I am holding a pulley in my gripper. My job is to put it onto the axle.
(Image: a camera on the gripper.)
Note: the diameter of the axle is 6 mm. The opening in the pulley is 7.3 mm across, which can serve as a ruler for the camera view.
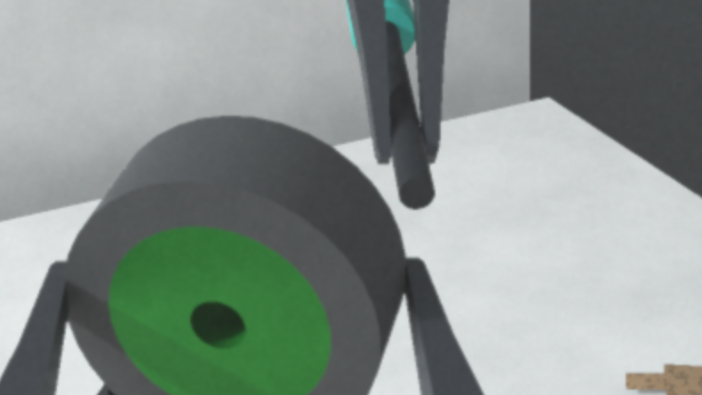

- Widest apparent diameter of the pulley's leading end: 307 px
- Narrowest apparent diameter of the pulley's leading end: 244 px

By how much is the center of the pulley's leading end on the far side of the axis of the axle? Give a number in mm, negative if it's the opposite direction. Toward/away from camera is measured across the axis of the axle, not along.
-16.6

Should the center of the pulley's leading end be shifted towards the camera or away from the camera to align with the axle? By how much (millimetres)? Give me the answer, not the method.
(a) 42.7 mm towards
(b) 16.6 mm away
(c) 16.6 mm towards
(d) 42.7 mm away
b
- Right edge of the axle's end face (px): (435, 191)
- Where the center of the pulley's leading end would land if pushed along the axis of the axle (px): (254, 122)
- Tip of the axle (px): (416, 194)

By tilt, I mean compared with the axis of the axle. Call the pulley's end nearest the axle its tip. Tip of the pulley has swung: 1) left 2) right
2
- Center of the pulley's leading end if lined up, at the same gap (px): (444, 326)
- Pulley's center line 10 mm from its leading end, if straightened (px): (257, 293)

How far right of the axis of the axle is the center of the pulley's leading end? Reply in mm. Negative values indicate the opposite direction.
-24.4

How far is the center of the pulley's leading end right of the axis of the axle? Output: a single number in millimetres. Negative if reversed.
-24.4

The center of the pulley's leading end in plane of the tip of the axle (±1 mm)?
No
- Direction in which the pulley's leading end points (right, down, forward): [0.26, -0.55, 0.79]
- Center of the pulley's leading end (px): (256, 250)
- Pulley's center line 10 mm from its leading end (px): (235, 292)
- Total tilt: 17°
